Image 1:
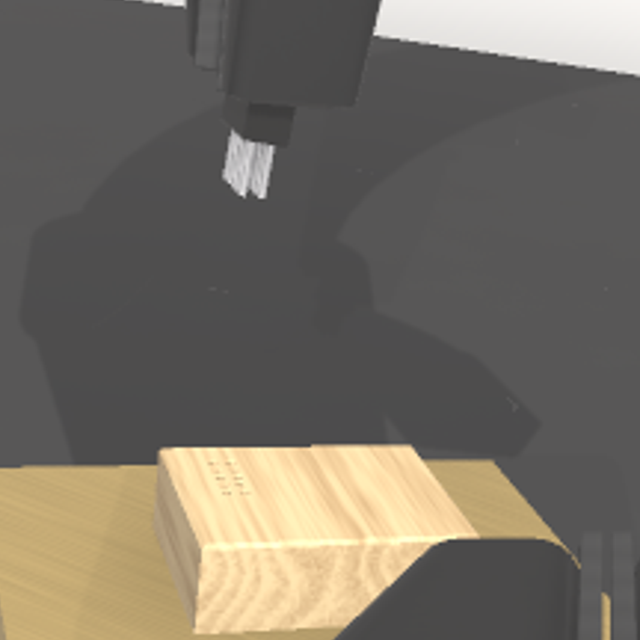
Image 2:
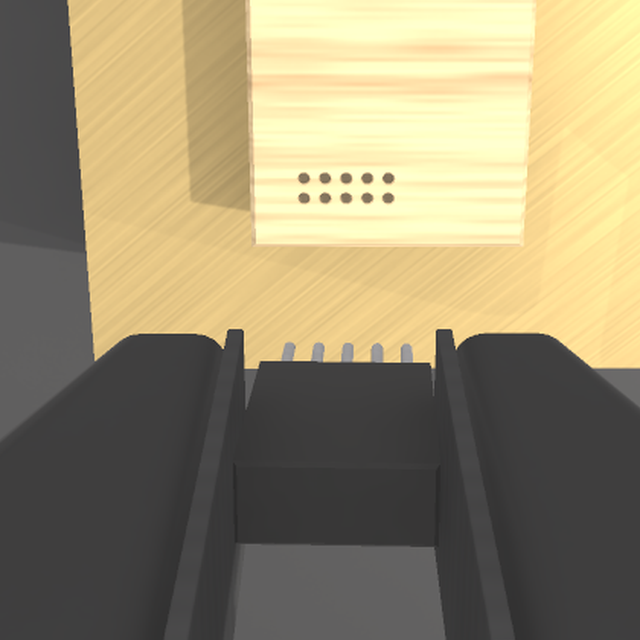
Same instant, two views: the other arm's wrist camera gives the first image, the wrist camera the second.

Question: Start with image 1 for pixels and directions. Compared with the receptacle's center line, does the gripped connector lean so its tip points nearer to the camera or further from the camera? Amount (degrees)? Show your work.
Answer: Tip at (243, 188)
10 mm back along its center line: (257, 115)
If it were straight, that would be at (250, 115)
The difference has a component of 0.9 px further from the camera
At about 1.48 px/mm, that's 0.9 / 1.48 = 0.6 mm
Its back end leans asin(0.6 / 10) = 3° that way, so its tip points nearer to the camera
=> 3° nearer

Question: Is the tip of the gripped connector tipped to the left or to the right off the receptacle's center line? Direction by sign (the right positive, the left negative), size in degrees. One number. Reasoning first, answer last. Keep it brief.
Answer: Tip at (243, 188)
10 mm back along its center line: (257, 115)
If it were straight, that would be at (250, 115)
The difference has a component of 6.7 px to the right
At about 7.76 px/mm, that's 6.7 / 7.76 = 0.9 mm
Its back end leans asin(0.9 / 10) = 5° that way, so its tip points to the left
=> -5

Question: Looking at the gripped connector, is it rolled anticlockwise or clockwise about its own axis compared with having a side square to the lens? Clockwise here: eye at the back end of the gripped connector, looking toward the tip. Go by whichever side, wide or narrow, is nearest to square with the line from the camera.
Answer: Anticlockwise

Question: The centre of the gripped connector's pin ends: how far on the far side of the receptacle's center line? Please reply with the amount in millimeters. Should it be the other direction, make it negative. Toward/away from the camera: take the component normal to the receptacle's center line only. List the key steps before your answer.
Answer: Image 1: tip at (243, 188), receptacle at (228, 477)
Image 2: tip at (348, 361), receptacle at (345, 188)
Let g be the gap along the axis, d the offset away from image 1's camera, and s the offset to the right in image 1
s ≈ -1.6 mm
In image 1 it looks 38.6 mm out along the axis: 0.92 g + 0.39 d = 38.6
In image 2 it looks 0.0 mm across the axis (right is positive): -0.97 d + 0.24 s = 0.0
Solving: g = 42.1 mm, d = -0.4 mm
=> -0.4
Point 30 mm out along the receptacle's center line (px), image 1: (247, 275)
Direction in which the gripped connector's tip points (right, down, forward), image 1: [-0.23, 0.95, 0.22]
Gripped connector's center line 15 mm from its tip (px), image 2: (341, 435)
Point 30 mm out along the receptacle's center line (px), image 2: (347, 288)
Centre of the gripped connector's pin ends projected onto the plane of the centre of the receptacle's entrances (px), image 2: (345, 201)
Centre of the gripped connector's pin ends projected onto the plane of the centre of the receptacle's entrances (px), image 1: (216, 477)

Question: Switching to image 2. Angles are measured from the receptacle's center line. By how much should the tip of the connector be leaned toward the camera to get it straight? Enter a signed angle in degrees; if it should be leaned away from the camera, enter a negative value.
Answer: 6°

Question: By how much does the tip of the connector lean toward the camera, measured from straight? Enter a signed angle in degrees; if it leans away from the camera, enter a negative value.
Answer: -6°
